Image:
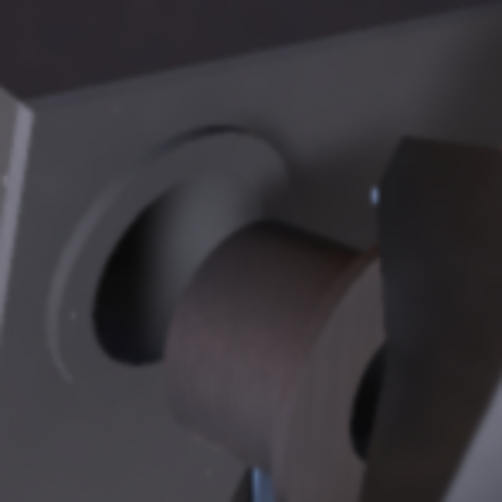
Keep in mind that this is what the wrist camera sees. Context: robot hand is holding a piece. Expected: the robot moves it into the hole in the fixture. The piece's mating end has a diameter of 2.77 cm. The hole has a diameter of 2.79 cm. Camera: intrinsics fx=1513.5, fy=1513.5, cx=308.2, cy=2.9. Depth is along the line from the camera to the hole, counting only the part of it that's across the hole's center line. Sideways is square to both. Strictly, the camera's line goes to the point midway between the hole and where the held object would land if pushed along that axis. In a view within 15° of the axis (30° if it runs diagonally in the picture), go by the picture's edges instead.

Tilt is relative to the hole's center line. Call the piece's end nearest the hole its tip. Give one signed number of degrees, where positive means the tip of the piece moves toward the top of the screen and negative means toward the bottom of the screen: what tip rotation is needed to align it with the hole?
11
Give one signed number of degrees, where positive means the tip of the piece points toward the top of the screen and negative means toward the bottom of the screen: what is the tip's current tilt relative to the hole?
-11
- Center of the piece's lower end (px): x=244, y=329
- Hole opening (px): x=181, y=268
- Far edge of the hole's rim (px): x=229, y=307
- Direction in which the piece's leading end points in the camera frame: [-0.77, -0.20, 0.61]
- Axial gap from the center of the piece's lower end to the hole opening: 1.27 cm
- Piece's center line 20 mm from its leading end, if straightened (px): x=362, y=422
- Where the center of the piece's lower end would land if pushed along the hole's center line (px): x=177, y=276
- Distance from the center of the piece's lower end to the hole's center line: 0.11 cm
